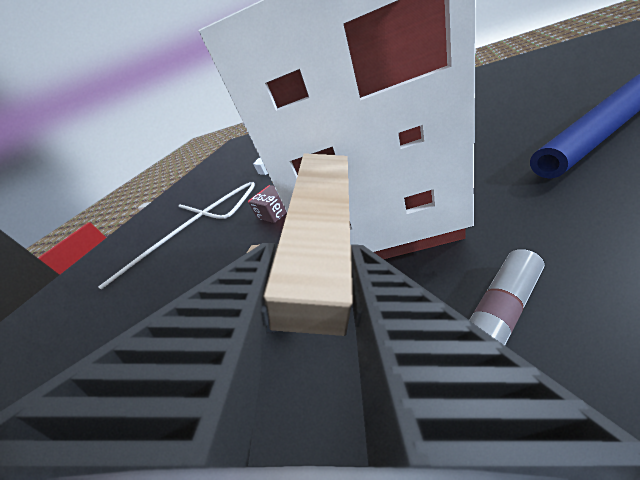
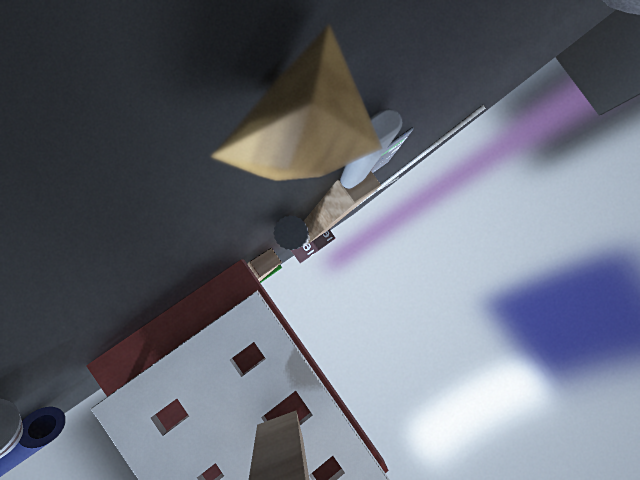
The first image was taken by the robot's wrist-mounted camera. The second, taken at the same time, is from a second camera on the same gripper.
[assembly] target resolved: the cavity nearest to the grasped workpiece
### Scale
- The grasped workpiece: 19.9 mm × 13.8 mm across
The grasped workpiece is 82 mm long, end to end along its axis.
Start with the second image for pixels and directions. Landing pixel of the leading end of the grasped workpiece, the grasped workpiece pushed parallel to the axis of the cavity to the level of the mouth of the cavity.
(280, 424)

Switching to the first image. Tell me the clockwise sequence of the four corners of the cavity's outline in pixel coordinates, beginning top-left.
(289, 161), (332, 146), (342, 176), (301, 189)

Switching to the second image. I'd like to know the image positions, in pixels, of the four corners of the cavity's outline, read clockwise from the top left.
(260, 417), (295, 390), (313, 415), (278, 442)

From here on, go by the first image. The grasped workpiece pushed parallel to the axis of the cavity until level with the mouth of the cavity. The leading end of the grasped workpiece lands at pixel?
(324, 163)

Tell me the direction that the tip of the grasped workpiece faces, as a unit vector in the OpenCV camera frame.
[0.07, -0.65, 0.76]

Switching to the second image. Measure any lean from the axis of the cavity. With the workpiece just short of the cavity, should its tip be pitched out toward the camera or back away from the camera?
Out toward the camera

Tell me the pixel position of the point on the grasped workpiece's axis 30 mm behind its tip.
(280, 471)

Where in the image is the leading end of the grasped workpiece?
(280, 431)

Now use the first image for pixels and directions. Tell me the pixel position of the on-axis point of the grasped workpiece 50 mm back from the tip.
(317, 235)

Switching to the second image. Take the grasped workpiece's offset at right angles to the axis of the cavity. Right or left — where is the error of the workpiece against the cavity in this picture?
Left

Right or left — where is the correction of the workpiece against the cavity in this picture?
Right

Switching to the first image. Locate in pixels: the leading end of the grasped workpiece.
(325, 168)

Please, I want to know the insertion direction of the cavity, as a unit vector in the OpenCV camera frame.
[-0.01, -0.61, 0.79]

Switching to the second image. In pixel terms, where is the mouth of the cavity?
(287, 416)

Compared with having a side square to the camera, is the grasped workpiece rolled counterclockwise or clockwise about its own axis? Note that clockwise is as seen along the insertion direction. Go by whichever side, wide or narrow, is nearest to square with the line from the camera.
Counterclockwise

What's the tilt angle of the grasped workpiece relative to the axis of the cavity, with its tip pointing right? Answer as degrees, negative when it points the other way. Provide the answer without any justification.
-3

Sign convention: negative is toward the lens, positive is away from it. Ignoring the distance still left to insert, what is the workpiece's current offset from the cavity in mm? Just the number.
4.0

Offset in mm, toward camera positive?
-4.0 mm

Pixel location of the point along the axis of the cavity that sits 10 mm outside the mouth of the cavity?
(286, 427)

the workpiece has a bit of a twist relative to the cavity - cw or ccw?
cw

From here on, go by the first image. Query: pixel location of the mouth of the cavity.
(316, 168)

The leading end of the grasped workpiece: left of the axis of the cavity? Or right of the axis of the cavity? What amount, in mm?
Right, 4.2 mm

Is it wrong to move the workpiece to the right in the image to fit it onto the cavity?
Yes

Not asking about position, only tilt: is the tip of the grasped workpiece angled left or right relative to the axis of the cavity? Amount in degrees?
Right, 5 deg
